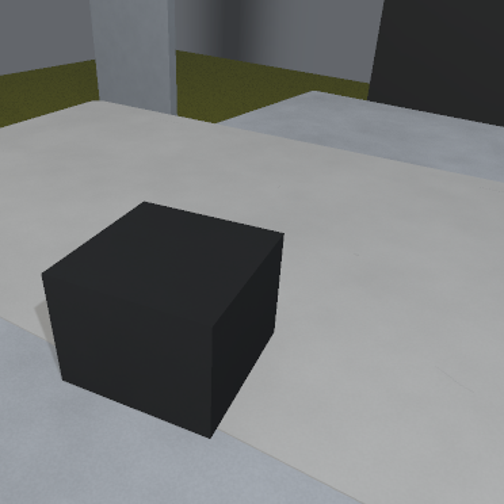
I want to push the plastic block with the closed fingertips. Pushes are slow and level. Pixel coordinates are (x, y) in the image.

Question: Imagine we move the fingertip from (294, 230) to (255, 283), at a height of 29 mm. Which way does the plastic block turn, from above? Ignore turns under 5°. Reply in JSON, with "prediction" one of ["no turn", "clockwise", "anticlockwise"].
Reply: {"prediction": "clockwise"}
